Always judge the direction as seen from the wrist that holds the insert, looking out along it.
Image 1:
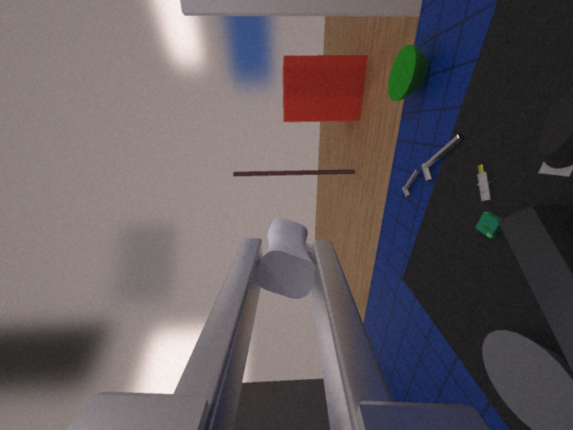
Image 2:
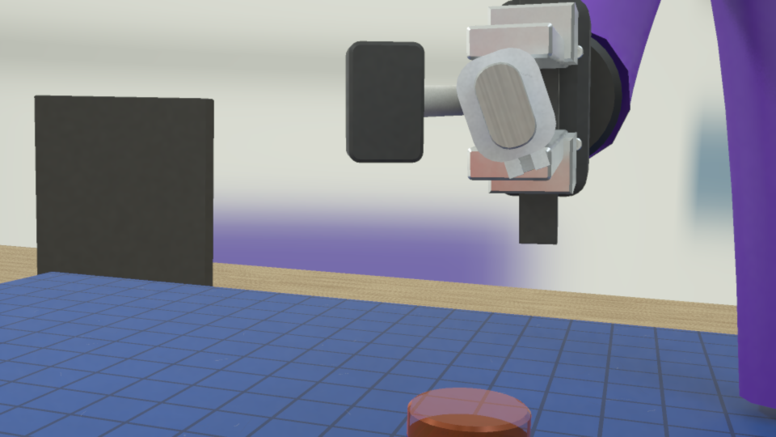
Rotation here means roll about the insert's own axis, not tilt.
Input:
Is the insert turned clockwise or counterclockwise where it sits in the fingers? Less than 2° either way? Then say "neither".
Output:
Clockwise

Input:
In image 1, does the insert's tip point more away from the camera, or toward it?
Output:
Away

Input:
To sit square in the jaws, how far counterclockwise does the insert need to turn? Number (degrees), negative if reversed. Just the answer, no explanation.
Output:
19
